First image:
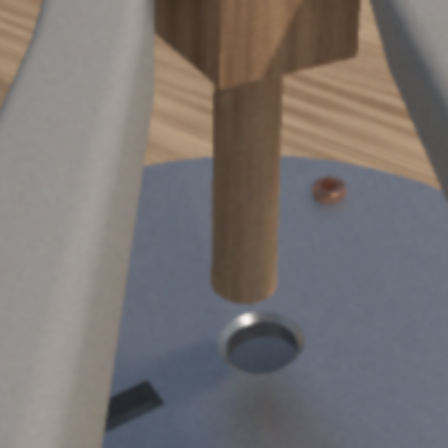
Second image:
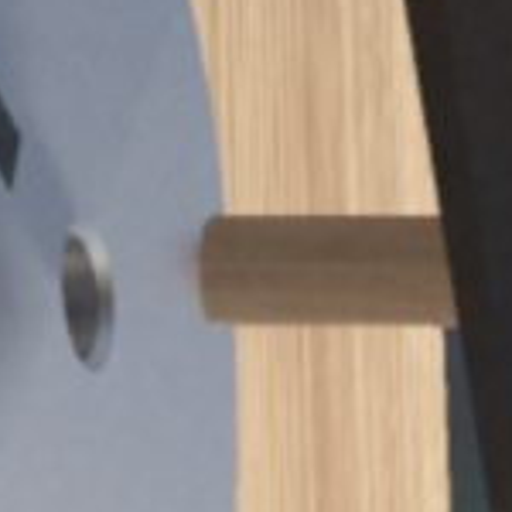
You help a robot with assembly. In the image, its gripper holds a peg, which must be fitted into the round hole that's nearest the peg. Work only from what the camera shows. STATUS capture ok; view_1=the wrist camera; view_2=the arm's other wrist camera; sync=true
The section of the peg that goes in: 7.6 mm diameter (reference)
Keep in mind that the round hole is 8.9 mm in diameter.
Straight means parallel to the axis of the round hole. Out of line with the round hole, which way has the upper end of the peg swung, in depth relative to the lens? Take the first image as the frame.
Away from the lens

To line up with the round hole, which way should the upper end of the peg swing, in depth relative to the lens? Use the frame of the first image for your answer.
Toward the lens

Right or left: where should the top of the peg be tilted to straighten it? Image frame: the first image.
left

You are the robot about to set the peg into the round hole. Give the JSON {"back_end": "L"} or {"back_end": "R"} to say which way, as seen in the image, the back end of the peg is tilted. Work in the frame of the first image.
{"back_end": "R"}

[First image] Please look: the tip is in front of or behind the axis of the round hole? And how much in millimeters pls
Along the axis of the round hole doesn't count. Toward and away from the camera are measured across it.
Behind, 0.3 mm
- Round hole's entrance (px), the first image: (260, 342)
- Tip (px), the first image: (243, 287)
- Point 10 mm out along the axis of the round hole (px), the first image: (250, 277)
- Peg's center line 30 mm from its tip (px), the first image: (248, 58)
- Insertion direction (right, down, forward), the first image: [0.17, 0.88, 0.44]
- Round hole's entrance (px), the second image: (88, 295)
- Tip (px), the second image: (206, 270)
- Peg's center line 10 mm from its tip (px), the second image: (353, 270)
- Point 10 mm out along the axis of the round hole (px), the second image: (230, 283)
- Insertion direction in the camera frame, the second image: [-0.99, 0.08, 0.09]
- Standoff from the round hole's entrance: 8.5 mm
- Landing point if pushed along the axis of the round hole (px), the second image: (86, 280)
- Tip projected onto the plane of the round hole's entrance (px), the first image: (251, 341)

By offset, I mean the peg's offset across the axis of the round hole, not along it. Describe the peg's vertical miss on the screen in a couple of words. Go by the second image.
Too far up

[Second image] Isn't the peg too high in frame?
Yes
